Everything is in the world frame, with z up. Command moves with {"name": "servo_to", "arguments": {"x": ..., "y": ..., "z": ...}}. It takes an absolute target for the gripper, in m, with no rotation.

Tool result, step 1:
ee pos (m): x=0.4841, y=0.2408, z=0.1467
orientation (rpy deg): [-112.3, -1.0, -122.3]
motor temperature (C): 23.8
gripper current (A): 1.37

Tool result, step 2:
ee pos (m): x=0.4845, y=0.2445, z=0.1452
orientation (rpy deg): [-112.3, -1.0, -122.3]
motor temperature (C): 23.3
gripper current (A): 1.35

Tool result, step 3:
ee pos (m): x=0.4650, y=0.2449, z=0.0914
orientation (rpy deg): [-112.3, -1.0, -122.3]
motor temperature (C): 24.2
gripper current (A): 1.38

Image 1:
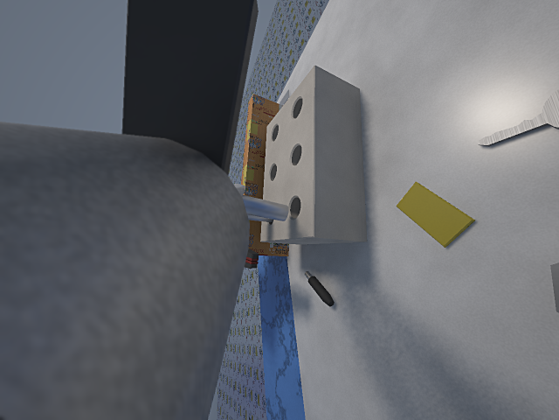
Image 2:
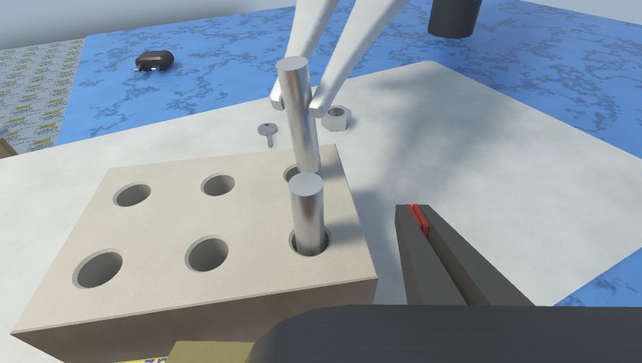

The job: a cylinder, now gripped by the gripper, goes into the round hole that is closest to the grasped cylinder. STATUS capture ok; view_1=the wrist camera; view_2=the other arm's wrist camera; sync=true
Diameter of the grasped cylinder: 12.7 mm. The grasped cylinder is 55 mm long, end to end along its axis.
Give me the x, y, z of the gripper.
x=0.4650, y=0.2449, z=0.0914
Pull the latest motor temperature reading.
24.2 C
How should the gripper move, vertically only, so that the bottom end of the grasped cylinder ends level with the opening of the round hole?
{"name": "servo_to", "arguments": {"x": 0.4650, "y": 0.2449, "z": 0.0845}}
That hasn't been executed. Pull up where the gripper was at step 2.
x=0.4845, y=0.2445, z=0.1452
